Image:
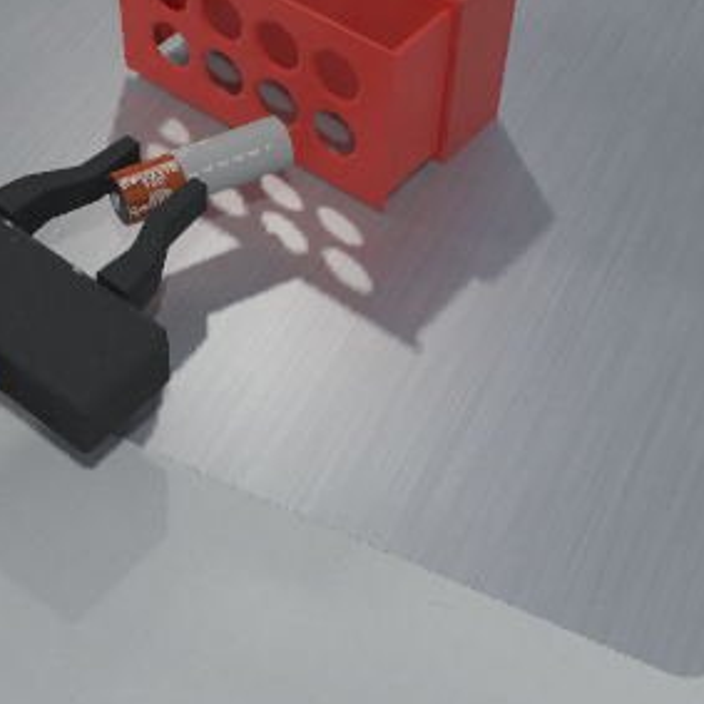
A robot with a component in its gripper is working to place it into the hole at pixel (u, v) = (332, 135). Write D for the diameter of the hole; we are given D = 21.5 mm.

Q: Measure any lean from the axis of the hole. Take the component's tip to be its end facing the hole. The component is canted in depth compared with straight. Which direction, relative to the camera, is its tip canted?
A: Toward the camera
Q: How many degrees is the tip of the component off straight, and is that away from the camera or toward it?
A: 11.4°, toward the camera
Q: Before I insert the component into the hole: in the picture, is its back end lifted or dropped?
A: Lifted
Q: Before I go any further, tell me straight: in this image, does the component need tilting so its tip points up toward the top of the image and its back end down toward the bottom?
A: Yes
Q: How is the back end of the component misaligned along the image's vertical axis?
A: Tilted up
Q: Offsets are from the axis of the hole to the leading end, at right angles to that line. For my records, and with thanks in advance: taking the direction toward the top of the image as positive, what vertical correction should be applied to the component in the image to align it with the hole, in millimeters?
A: -11.4 mm
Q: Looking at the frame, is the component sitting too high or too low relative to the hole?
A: Too high
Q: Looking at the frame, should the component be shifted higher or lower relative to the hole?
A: Lower
